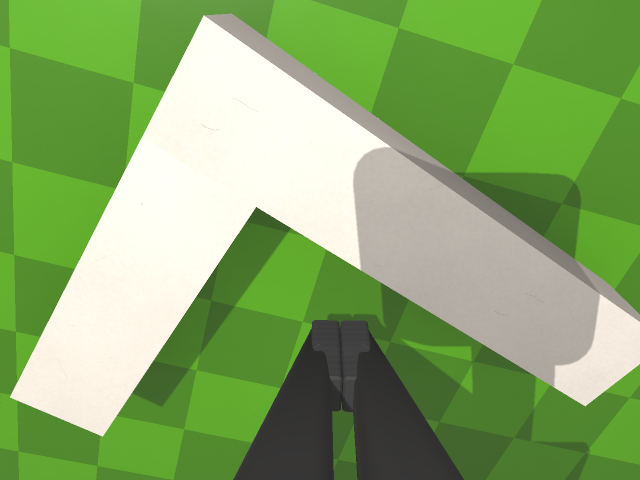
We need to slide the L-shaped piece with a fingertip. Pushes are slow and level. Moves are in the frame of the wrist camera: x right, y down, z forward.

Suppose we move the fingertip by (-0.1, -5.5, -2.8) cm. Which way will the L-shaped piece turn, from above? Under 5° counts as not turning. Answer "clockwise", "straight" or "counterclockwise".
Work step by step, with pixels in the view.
The push goes from (339, 335) to (338, 83).
In the view, it goes mostly up.
The center of mass is at (304, 248).
The push's line passes right of the center of mass.
Pushing up, right of the center of mass, turns it counterclockwise.
Answer: counterclockwise

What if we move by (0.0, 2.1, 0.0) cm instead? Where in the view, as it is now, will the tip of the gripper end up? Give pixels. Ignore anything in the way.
(339, 418)

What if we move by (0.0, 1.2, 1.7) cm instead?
(336, 363)

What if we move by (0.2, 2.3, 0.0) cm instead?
(348, 426)

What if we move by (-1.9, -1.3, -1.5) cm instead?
(258, 290)

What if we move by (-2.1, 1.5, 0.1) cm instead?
(258, 392)

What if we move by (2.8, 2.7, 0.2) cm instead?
(447, 440)
